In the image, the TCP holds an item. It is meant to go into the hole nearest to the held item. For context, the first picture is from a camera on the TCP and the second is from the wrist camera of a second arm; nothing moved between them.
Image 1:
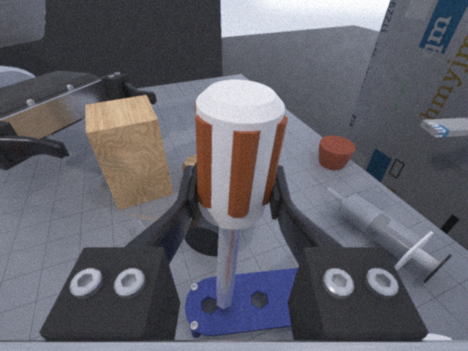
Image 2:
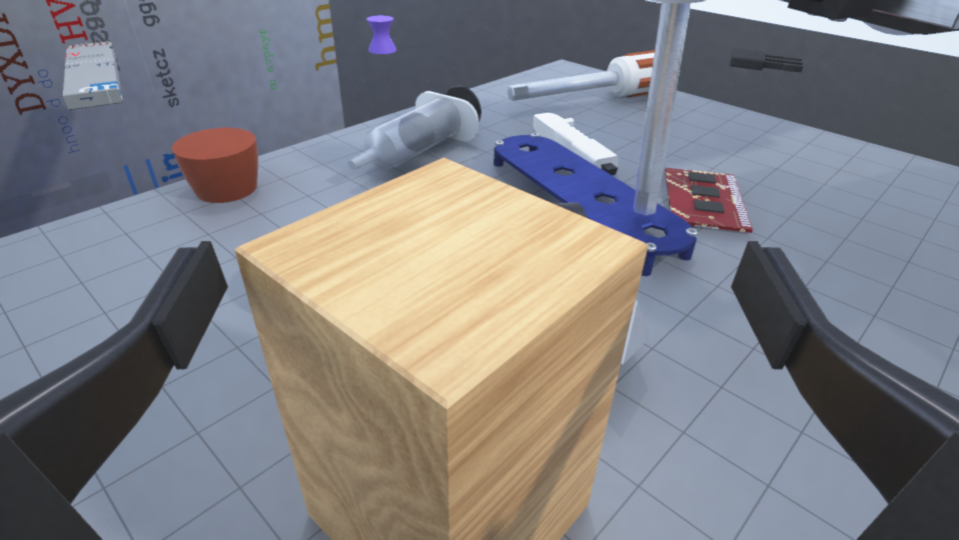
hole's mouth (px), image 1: [209, 304]
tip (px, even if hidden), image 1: [223, 301]
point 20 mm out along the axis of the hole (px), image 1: [207, 287]
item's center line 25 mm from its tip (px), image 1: [225, 278]
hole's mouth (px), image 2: [655, 229]
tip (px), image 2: [644, 211]
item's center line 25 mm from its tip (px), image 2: [653, 149]
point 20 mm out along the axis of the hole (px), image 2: [666, 182]
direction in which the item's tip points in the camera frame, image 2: [0.02, 0.84, 0.54]
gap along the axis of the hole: 3.7 mm
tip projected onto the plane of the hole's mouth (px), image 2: [642, 219]
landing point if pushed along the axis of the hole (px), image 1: [224, 304]
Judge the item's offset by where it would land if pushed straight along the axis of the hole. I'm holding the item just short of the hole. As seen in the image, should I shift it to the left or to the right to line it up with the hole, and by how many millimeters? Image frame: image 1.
To the left, 8.0 mm
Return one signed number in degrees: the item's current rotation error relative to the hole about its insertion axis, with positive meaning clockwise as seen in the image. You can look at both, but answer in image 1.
6.5
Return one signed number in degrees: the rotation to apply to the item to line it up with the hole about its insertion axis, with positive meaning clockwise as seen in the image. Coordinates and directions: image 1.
-6.5
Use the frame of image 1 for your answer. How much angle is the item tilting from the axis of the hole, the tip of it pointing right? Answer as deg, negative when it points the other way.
-3.7
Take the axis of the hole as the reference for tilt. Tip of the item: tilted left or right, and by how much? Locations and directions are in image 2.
Right by 3.0°
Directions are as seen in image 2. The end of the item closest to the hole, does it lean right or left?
It leans right.
